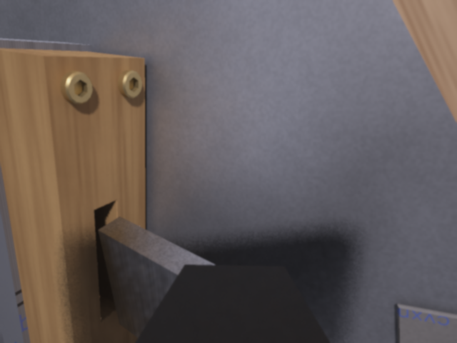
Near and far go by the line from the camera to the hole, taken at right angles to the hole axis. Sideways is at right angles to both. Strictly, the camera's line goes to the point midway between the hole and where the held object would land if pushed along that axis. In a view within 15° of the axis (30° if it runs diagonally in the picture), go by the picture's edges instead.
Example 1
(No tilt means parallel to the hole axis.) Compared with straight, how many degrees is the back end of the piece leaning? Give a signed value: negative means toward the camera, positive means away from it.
-2°

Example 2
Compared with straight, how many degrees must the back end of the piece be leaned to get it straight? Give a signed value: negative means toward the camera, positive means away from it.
+2°

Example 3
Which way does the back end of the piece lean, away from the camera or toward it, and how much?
Toward the camera, 2 degrees.

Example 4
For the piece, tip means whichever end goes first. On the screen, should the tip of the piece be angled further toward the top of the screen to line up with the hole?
No

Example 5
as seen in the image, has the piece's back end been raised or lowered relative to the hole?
it's been lowered.

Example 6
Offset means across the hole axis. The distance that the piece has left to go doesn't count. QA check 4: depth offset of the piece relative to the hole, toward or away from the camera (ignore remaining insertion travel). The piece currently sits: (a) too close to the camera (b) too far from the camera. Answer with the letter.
b

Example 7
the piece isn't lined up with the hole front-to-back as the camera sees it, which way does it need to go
forward, toward the camera

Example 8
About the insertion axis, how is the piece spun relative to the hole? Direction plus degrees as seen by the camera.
CCW 9°

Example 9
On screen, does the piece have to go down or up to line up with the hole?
Up
